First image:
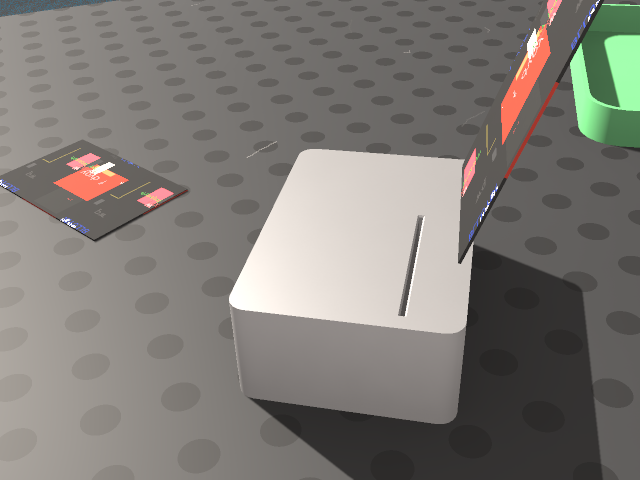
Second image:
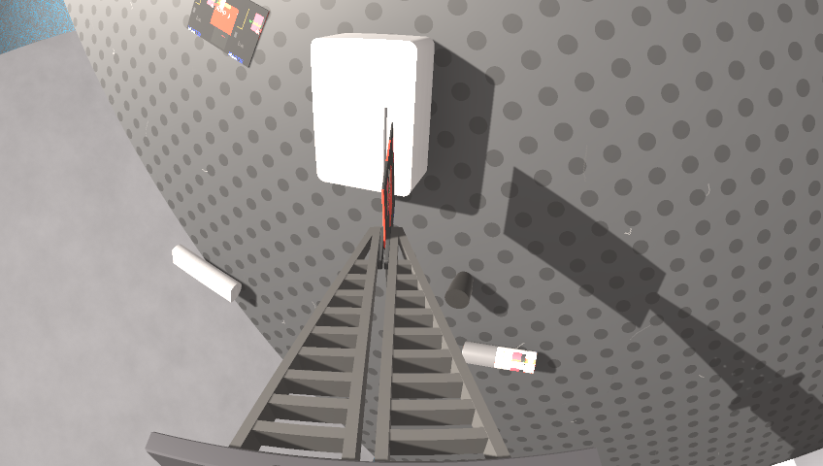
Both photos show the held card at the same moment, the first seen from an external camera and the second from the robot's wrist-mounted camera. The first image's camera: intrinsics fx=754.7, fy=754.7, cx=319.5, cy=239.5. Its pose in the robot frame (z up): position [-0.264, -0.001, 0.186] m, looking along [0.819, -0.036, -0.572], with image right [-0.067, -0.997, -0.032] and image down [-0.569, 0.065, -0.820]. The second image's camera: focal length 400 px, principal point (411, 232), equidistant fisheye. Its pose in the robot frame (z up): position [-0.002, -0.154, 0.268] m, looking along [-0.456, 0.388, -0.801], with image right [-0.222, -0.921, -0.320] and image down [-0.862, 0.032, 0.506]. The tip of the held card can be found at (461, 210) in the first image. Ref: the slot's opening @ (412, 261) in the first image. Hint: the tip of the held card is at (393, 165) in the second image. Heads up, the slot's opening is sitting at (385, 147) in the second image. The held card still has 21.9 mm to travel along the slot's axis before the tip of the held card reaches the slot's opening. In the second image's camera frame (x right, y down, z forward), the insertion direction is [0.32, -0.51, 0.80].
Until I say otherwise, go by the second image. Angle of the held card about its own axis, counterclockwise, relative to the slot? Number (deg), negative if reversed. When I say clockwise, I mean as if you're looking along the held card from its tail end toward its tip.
2
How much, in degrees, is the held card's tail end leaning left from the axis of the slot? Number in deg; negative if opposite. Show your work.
Tip at (393, 165)
50 mm back along its center line: (389, 205)
If it were straight, that would be at (357, 201)
The difference has a component of 30.0 px right
At about 1.88 px/mm, that's 30.0 / 1.88 = 16.0 mm
Its tail end leans asin(16.0 / 50) = 19° that way, so its tip points left
Final answer: -19
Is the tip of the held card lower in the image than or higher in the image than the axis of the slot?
Lower
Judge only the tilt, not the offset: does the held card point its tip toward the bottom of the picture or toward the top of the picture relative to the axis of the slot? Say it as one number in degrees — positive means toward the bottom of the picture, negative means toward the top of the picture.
-1
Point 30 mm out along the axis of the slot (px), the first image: (416, 181)
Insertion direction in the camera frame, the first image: [0.03, 0.82, 0.57]
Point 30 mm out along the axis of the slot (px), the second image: (366, 164)
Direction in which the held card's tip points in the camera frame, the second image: [0.00, -0.55, 0.84]
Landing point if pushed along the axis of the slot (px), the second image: (405, 152)
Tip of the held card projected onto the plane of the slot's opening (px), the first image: (456, 267)
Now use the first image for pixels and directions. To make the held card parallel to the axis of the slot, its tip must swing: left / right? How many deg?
Right, 19°
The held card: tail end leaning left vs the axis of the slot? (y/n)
No
